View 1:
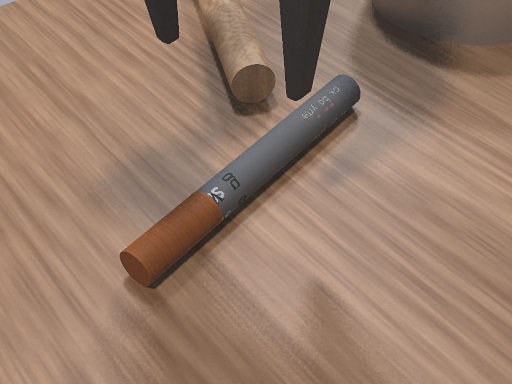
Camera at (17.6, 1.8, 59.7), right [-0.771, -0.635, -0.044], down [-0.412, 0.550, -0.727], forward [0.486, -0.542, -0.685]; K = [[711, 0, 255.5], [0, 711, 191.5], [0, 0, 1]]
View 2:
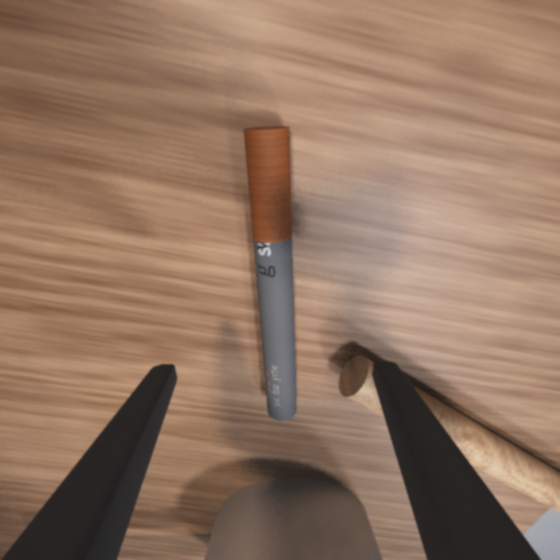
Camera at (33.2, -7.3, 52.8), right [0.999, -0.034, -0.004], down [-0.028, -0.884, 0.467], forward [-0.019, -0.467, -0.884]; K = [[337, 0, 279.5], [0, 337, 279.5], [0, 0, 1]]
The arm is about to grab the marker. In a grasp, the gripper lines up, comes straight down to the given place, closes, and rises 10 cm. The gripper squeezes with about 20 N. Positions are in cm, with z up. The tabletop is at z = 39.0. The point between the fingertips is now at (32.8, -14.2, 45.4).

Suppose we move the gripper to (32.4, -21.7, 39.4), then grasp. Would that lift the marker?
Yes
